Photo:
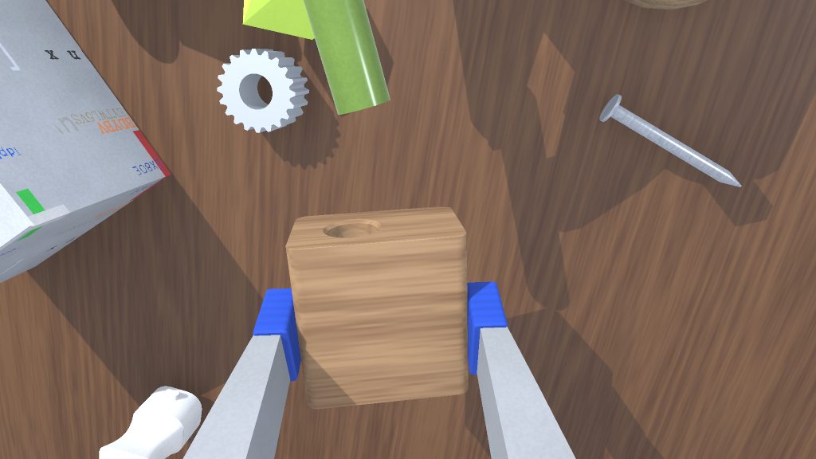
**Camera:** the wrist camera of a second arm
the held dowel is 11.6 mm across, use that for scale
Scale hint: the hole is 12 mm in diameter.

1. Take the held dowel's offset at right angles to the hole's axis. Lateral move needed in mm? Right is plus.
-5 mm
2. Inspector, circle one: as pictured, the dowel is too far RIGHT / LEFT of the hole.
Right
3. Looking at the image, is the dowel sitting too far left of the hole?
No
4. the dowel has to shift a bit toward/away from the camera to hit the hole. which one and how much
away, 3 mm
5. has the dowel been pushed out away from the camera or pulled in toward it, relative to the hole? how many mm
pulled in toward the camera, 3 mm
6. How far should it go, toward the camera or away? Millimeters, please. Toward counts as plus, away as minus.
-3 mm
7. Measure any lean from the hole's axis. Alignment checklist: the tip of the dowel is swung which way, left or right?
right
